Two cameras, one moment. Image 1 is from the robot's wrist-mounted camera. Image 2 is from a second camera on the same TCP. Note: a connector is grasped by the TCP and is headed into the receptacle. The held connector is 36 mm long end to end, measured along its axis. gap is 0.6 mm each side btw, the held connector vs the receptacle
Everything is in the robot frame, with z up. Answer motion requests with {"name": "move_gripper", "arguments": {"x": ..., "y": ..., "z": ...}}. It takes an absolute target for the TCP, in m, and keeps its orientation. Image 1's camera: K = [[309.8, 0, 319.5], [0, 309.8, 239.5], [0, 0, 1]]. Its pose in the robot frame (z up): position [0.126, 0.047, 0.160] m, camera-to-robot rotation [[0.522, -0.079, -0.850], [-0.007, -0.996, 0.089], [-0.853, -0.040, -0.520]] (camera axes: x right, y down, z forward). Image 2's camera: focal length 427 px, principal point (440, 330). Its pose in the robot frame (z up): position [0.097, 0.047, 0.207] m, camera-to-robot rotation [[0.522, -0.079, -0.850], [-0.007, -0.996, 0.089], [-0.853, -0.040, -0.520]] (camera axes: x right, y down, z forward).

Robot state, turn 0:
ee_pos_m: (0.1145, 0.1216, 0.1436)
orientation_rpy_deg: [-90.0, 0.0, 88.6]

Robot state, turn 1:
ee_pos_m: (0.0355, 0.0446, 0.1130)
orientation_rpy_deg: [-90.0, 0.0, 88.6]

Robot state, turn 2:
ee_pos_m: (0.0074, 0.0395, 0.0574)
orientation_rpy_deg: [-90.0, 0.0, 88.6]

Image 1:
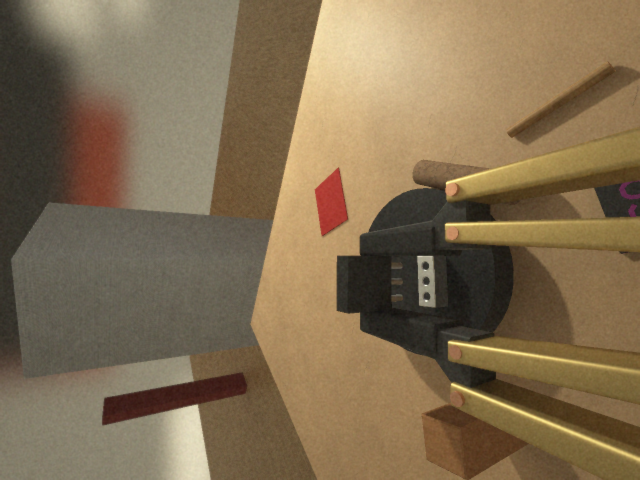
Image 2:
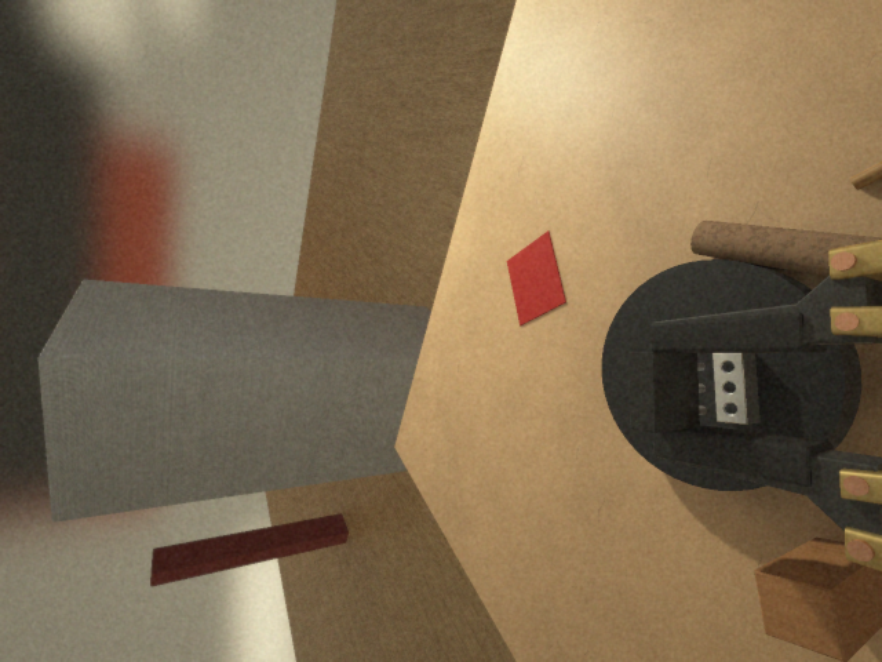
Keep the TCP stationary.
{"name": "move_gripper", "arguments": {"x": 0.0074, "y": 0.0395, "z": 0.0574}}
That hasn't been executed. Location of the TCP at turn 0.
(0.1145, 0.1216, 0.1436)
